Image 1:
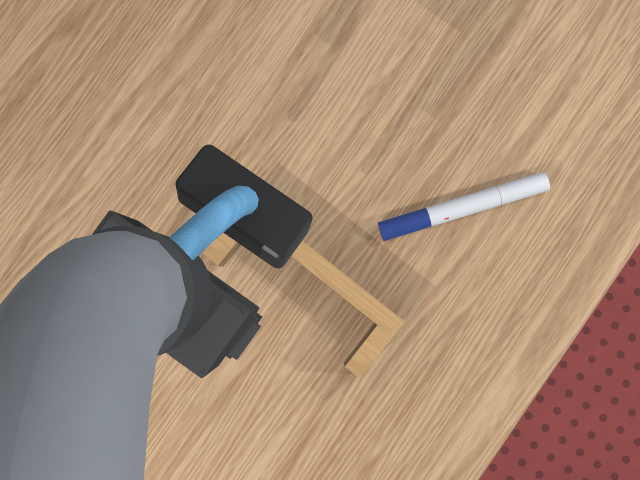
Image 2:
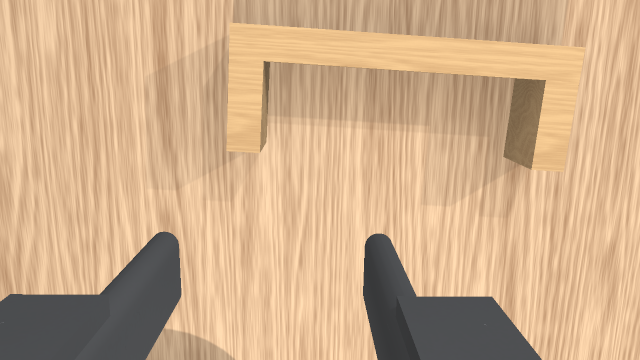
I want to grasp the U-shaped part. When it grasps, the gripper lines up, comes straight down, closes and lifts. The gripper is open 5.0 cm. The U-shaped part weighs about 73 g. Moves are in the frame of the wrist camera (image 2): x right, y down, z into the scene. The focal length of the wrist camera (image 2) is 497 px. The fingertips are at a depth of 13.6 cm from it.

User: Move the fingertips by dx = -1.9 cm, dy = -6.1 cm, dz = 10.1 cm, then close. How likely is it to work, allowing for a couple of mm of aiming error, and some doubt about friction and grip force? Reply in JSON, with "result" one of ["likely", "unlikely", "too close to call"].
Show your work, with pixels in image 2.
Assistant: Open fingertips: (199, 102) and (304, 103)
Their height above the table: 1.7 cm
Way in: clear.
The fingers overlap it by 1.8 cm from their tips.
Width at the pads: 1.4 cm
Once gripped, the pads press on it head-on.
Weight: about 73 g
Center of mass: (398, 74), 7.2 cm horizontally from the middle of where it's gripped
The pads can hold that.
Answer: {"result": "likely"}

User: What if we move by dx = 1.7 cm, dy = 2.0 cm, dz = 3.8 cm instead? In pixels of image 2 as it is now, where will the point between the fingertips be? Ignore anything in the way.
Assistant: (331, 305)

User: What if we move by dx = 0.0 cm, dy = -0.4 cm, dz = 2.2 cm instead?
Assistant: (278, 242)

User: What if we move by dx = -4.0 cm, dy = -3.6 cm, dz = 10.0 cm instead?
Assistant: (207, 154)

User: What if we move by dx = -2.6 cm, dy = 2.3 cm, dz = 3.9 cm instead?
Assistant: (209, 314)

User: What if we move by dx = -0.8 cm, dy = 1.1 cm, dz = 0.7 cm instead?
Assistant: (245, 302)

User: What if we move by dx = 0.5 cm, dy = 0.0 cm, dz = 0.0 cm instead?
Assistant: (291, 268)

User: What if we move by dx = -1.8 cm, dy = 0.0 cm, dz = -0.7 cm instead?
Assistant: (199, 273)

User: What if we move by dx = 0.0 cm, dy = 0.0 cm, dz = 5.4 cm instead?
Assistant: (285, 243)
